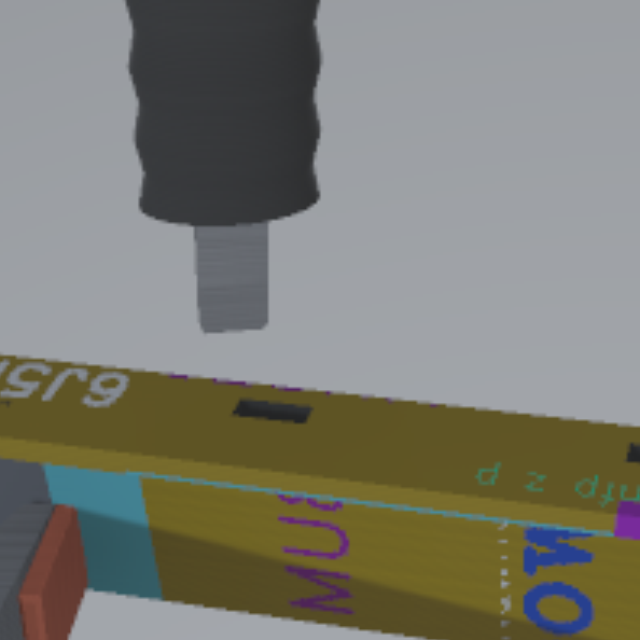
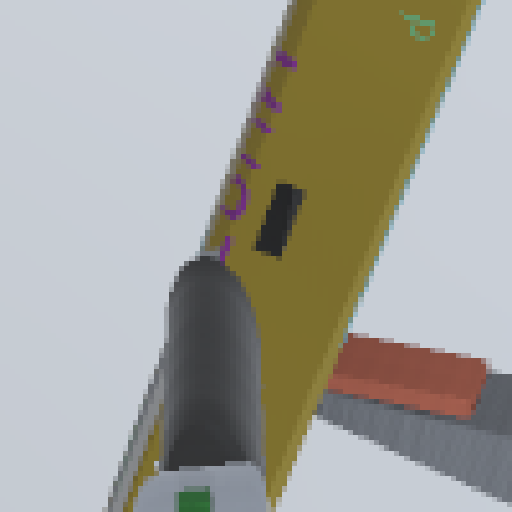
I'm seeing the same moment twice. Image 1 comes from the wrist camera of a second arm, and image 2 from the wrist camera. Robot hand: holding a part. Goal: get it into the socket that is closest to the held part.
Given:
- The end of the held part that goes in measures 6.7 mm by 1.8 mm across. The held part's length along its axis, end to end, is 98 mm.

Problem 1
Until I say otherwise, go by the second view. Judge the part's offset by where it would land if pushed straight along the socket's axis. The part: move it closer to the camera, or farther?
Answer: Closer
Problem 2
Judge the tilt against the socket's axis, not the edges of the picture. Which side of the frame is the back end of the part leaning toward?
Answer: Right
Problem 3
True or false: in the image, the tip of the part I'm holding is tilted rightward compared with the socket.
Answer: False
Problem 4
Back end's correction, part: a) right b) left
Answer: b
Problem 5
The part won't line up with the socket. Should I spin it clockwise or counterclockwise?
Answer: Spin it 25.6° clockwise.
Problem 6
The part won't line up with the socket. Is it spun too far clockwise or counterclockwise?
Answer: It's spun 25.6° too far counterclockwise.
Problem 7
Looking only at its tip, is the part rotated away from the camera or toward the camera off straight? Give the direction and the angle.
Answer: Away from the camera, 6.5°
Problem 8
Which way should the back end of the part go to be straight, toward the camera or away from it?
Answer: Away from the camera, by 6.5°.
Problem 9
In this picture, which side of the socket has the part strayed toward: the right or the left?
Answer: It has strayed toward the left.
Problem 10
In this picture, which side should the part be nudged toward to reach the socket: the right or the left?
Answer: It should be nudged toward the right.
